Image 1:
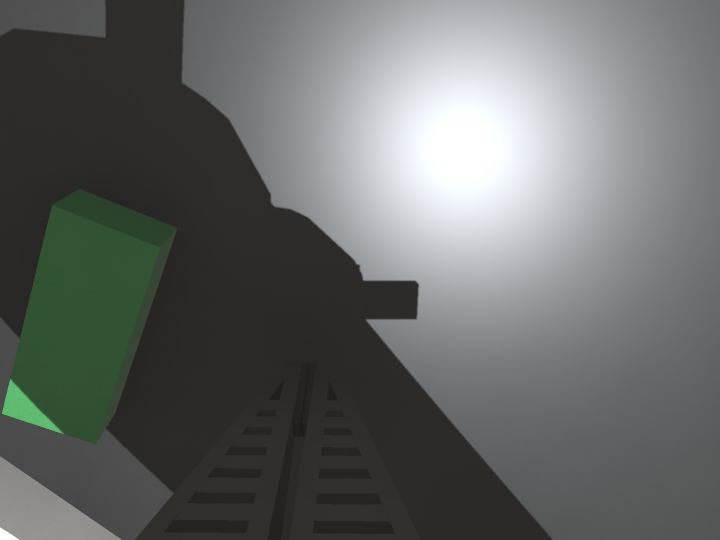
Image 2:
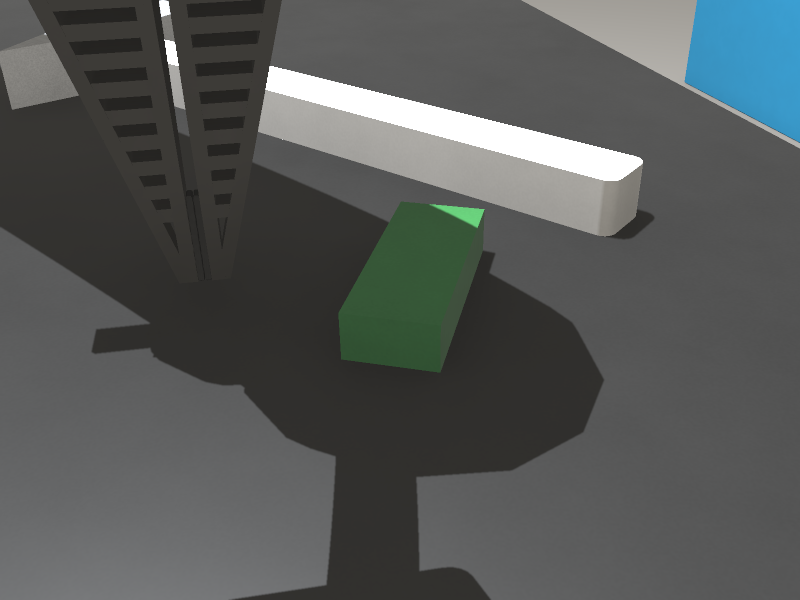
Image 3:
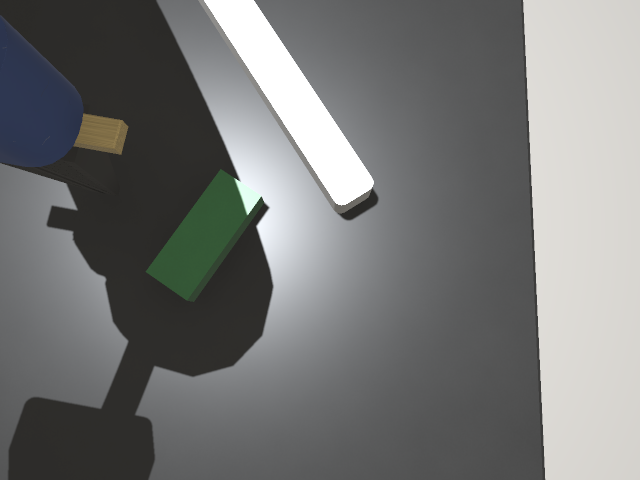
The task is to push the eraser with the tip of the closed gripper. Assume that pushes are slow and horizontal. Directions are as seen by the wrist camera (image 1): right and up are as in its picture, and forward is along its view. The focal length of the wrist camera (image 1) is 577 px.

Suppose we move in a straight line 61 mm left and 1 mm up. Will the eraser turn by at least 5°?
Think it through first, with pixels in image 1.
The push goes from (310, 368) to (67, 366).
In image 1, it goes mostly left.
The center of mass is at (87, 322).
The push's line passes below the center of mass.
Pushing left, below the center of mass, turns it clockwise.
Answer: Yes.
